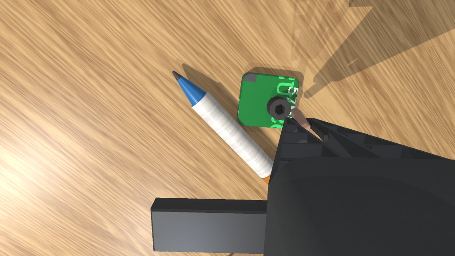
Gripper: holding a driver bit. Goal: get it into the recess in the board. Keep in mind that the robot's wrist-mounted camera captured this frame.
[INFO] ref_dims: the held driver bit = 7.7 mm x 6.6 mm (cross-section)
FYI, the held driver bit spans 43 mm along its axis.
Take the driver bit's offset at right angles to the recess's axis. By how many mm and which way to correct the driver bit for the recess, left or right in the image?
11.8 mm left
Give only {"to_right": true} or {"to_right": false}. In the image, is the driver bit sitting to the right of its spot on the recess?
{"to_right": true}
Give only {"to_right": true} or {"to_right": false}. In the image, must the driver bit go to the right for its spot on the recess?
{"to_right": false}
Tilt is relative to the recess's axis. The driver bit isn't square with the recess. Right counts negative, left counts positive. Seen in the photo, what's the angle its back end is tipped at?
13°
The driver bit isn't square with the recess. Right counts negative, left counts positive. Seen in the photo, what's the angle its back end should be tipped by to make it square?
-13°
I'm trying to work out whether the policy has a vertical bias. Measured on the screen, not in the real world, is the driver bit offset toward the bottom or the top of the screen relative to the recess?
Bottom
